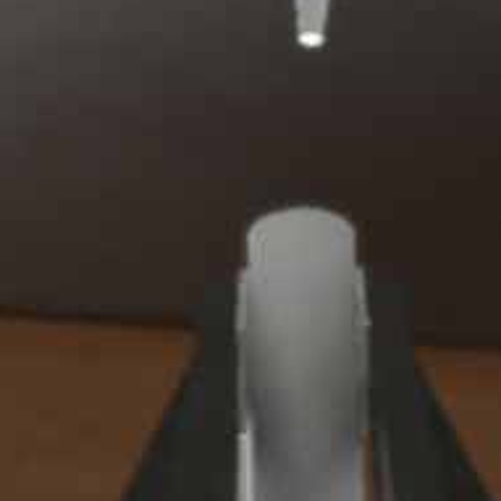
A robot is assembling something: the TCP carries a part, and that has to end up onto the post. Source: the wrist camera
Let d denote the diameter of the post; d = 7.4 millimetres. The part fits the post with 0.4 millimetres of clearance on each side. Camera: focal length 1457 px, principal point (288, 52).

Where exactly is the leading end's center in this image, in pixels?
(301, 231)
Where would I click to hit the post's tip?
(310, 39)
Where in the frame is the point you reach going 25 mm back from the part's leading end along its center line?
(305, 478)
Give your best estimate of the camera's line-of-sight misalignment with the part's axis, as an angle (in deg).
64 degrees
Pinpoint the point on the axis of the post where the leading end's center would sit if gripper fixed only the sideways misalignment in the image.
(301, 214)
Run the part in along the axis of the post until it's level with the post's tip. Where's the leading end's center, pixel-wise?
(310, 59)
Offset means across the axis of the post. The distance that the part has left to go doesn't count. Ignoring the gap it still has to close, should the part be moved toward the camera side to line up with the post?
Yes
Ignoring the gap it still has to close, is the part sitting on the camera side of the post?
No
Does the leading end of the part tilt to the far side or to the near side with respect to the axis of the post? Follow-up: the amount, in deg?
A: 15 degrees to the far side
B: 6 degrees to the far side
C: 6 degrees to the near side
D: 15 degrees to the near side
B
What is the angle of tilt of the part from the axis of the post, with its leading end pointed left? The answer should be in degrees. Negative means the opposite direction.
4
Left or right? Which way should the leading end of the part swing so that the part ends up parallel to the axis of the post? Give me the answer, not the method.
right
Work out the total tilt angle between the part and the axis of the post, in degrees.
7 degrees
